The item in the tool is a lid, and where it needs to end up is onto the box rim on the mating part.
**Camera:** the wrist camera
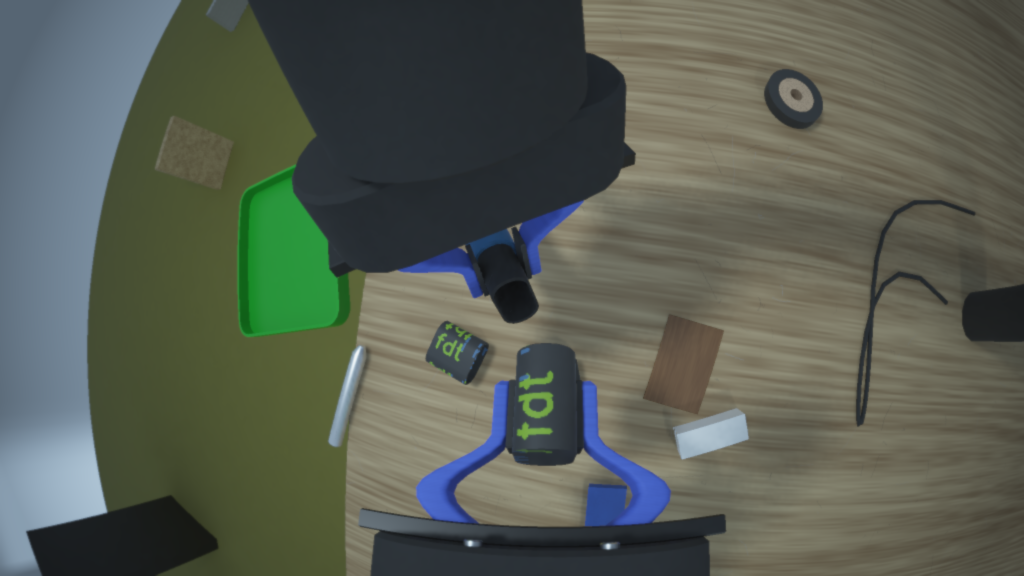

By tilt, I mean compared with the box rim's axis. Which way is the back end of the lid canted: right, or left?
It's canted left.
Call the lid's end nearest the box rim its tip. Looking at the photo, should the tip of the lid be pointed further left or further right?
It should be pointed further left.
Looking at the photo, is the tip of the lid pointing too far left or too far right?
It's pointing too far right.
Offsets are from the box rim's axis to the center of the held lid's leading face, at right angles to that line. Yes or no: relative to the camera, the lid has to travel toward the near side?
No
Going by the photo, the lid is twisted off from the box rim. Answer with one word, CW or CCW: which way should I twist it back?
CCW
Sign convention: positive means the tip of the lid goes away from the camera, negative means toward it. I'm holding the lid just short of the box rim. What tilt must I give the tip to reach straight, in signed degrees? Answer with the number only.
2
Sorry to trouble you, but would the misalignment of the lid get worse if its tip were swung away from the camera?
No
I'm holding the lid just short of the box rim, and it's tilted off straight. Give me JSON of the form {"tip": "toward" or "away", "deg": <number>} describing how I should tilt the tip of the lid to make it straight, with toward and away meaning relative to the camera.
{"tip": "away", "deg": 2}
